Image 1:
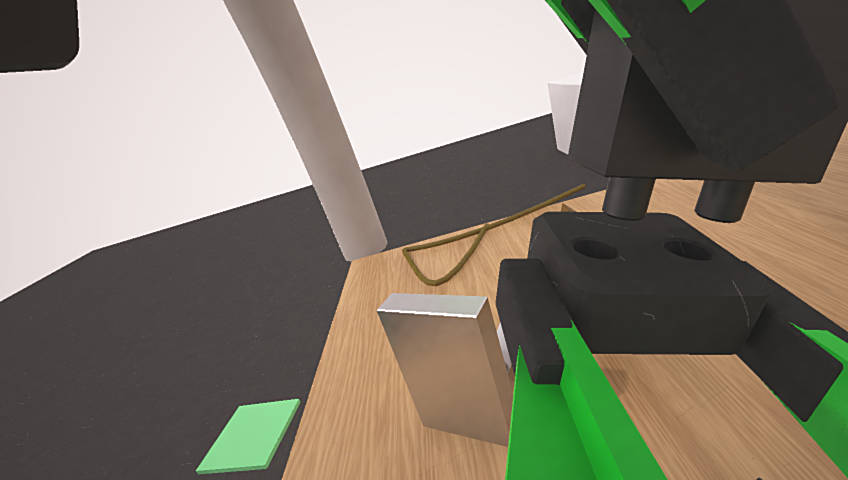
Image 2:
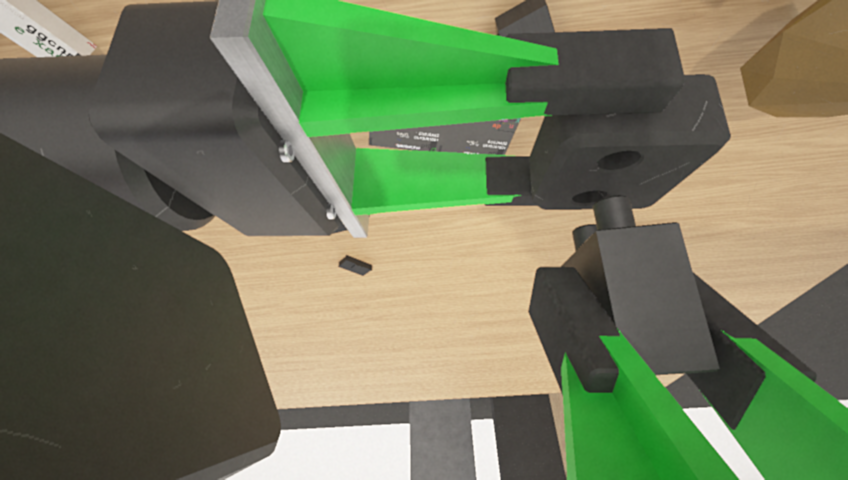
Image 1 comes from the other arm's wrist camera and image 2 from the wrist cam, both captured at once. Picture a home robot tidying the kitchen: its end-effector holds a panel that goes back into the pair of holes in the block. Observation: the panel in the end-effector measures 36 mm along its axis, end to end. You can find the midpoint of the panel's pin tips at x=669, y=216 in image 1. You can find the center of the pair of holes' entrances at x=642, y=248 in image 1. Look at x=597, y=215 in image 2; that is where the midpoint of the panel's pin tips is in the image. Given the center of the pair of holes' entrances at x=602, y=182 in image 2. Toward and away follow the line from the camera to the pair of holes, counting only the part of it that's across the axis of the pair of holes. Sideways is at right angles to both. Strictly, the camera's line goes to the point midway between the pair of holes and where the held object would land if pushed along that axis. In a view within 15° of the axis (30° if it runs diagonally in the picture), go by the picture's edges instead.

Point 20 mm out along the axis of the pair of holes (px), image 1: x=671, y=153
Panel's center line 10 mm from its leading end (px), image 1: x=685, y=165
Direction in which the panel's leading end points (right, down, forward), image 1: [-0.05, 0.92, 0.38]
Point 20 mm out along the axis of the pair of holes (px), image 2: x=614, y=260
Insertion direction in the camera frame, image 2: [0.01, -0.95, 0.32]
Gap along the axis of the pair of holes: 7.9 mm
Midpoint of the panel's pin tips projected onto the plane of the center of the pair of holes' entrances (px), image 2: x=593, y=186
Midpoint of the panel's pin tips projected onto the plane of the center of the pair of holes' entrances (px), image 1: x=658, y=251
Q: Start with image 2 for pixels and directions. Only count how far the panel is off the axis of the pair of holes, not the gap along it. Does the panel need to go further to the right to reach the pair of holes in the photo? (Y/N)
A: Y
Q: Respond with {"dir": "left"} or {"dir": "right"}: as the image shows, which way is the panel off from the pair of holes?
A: {"dir": "left"}
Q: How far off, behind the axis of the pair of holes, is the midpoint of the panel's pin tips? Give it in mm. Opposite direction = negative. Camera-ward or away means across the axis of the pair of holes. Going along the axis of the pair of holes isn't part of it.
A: 1.8
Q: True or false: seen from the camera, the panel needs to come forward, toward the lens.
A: True
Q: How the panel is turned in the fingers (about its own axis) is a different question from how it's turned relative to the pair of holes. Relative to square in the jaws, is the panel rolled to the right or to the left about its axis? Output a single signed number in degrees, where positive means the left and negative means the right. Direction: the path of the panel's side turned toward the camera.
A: 9
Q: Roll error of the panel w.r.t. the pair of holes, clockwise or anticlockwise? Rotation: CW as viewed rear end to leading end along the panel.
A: Anticlockwise
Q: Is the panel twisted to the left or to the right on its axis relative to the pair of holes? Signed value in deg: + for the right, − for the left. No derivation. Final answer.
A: -3
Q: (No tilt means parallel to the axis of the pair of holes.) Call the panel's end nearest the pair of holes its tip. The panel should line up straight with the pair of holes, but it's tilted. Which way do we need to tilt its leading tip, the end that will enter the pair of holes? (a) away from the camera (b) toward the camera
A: a
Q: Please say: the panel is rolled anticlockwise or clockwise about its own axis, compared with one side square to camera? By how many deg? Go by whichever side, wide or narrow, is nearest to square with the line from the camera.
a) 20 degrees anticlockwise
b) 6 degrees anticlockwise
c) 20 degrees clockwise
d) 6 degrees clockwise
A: c
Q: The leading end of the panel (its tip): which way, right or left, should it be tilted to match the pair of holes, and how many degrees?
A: Right, 4°
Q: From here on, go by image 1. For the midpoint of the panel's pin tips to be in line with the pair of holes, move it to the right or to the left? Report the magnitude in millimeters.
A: Left, 2.9 mm
